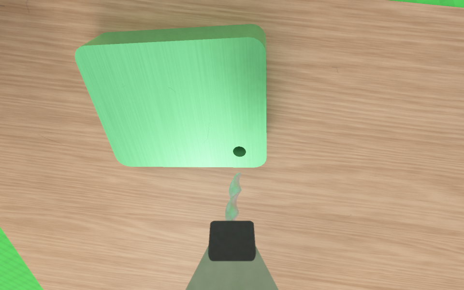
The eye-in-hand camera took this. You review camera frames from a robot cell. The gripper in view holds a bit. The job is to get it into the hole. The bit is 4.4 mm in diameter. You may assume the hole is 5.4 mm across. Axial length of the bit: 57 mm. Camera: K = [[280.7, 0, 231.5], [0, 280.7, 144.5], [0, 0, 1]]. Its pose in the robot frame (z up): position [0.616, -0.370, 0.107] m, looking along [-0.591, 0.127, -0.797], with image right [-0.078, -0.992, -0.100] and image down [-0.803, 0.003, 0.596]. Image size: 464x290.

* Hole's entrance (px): [239, 151]
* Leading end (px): [237, 176]
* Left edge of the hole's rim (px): [232, 150]
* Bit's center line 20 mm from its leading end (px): [231, 216]
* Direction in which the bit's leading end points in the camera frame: [0.10, -0.51, 0.85]
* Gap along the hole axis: 14.8 mm
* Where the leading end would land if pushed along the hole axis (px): [240, 151]
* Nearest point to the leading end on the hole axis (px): [236, 176]
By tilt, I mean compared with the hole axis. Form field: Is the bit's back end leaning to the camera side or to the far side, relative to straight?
The back end leans 6° to the camera side.
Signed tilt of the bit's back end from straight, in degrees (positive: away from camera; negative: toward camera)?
-6°
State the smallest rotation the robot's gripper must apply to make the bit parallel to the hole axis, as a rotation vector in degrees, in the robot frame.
[0, -6, 0]
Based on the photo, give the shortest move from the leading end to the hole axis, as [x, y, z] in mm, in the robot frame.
[0.0, 0.3, 0.0]
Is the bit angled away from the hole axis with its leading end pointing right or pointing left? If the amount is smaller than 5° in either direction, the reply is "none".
none
